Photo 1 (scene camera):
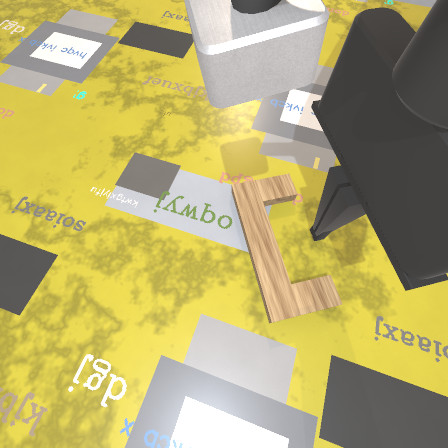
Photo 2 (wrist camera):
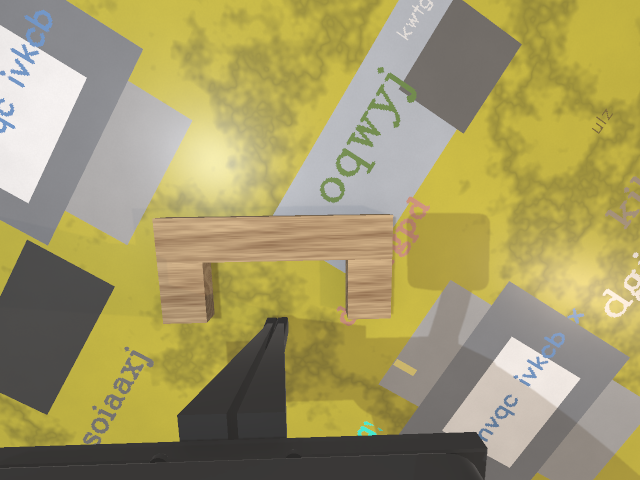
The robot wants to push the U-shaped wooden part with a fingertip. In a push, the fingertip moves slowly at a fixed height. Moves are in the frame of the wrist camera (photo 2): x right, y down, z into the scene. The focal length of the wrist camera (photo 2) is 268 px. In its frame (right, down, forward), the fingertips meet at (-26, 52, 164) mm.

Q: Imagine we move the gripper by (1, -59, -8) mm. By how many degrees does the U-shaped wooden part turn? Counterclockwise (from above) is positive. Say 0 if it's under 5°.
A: 0

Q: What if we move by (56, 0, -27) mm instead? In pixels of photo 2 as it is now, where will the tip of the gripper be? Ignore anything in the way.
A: (378, 341)

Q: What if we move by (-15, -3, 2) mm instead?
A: (253, 319)

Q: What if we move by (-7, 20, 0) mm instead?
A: (266, 358)

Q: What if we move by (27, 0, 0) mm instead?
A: (322, 325)

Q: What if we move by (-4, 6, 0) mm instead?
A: (270, 334)
